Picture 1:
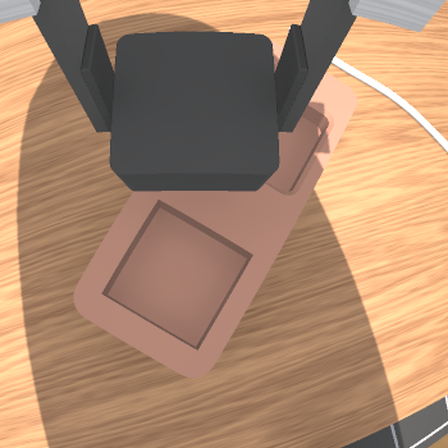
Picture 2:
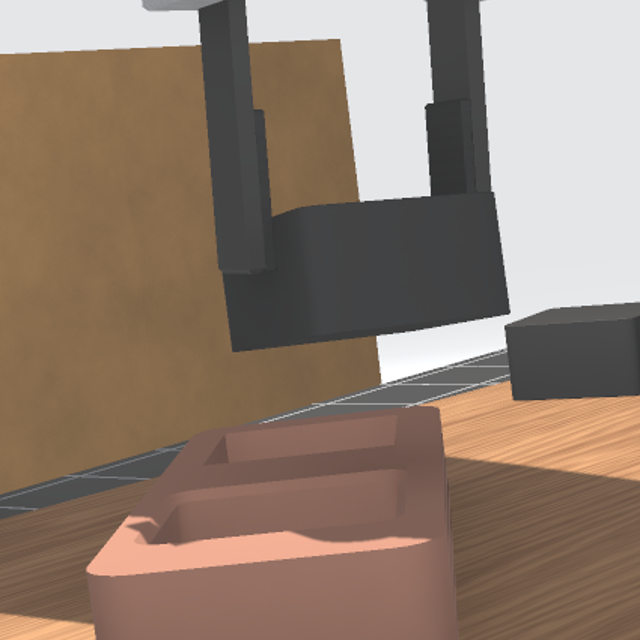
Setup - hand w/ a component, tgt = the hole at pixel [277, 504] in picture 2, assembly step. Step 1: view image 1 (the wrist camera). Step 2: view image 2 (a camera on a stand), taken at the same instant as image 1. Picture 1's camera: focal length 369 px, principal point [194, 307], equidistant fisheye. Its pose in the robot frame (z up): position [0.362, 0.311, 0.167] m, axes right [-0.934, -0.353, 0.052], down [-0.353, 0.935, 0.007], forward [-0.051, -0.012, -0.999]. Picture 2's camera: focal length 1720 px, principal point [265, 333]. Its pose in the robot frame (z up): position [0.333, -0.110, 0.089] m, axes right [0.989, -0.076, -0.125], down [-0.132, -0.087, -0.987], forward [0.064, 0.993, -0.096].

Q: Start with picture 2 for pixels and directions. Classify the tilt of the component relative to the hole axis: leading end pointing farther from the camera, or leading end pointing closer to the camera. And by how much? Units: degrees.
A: 8° closer
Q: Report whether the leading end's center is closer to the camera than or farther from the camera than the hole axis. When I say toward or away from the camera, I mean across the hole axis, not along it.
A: farther
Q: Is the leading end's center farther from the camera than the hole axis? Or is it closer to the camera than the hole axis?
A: farther
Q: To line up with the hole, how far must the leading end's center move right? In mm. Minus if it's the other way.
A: -22.6
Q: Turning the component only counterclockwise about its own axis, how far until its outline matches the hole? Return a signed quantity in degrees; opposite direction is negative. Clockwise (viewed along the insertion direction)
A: -31
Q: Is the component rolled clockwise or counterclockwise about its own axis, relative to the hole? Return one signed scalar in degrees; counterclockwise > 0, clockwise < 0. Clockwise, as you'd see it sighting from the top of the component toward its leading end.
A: 31
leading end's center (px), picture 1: [194, 126]
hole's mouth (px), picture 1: [268, 125]
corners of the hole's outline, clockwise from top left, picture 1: [245, 67], [333, 118], [291, 194], [194, 138]
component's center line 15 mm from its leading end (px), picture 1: [194, 110]
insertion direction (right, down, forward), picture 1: [-0.05, -0.01, 1.00]
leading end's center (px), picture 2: [367, 333]
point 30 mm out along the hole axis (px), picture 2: [258, 355]
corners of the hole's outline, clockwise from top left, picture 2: [177, 493], [397, 469], [393, 517], [141, 544]
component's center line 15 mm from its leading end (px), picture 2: [358, 264]
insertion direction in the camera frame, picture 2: [0.13, 0.99, 0.10]
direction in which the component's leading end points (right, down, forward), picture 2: [0.13, 0.99, -0.03]
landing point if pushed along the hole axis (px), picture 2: [383, 463]
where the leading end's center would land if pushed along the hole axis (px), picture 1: [190, 157]
